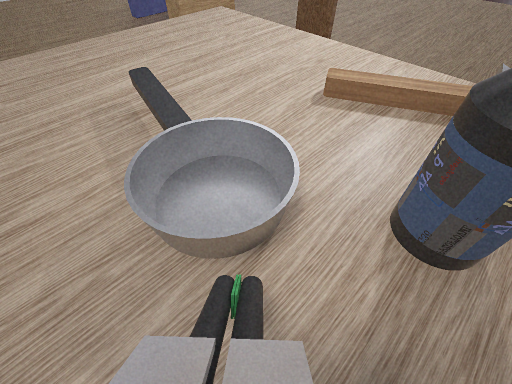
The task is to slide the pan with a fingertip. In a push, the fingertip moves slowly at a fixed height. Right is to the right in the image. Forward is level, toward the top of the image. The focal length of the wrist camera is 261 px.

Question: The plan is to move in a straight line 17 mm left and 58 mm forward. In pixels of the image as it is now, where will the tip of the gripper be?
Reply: [216, 196]

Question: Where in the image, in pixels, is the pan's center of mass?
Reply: [209, 176]

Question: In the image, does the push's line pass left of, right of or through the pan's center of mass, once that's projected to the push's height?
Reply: Through it

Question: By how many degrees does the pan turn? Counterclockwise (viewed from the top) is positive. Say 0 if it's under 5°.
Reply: 0

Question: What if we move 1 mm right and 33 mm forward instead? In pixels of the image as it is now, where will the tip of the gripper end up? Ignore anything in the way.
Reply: [242, 228]

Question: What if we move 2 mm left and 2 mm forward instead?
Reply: [234, 279]

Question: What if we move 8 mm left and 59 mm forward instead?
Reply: [230, 195]

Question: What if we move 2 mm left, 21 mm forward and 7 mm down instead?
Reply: [237, 253]

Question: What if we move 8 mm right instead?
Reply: [253, 284]

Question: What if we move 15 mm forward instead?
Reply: [239, 256]
